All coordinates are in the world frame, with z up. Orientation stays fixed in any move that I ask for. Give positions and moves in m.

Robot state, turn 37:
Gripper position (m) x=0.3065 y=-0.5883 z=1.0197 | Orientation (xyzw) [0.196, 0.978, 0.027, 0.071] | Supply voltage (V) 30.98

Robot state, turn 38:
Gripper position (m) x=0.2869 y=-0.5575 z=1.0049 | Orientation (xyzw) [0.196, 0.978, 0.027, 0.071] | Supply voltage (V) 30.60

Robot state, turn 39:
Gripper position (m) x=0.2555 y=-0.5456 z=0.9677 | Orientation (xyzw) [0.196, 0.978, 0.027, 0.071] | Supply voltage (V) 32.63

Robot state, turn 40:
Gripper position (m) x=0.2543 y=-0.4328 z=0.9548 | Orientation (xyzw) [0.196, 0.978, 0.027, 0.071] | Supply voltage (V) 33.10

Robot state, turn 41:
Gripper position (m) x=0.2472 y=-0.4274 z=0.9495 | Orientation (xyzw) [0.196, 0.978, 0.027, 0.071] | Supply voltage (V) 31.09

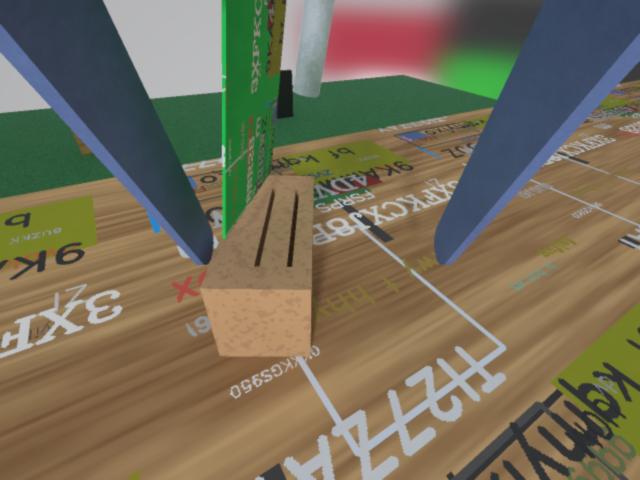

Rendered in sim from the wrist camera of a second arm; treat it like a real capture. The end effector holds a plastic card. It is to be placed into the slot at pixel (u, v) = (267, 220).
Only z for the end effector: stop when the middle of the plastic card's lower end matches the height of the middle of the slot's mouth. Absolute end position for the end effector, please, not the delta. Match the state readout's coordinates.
x=0.2472 y=-0.4274 z=0.9390
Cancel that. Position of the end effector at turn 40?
x=0.2543 y=-0.4328 z=0.9548
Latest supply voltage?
31.09 V
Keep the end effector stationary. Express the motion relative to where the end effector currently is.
x=0.0000 y=0.0000 z=0.0000
